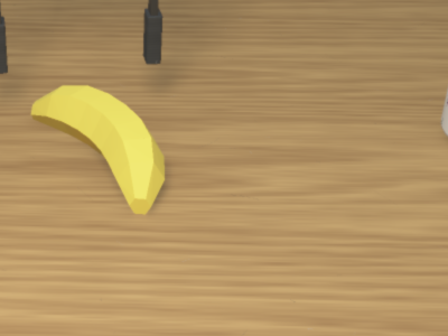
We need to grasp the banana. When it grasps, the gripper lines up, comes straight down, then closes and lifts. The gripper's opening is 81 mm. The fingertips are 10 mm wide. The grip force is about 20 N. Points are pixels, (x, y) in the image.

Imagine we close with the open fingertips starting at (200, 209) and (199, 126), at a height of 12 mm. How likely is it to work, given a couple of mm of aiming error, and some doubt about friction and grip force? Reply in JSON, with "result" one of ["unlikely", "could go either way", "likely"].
{"result": "unlikely"}
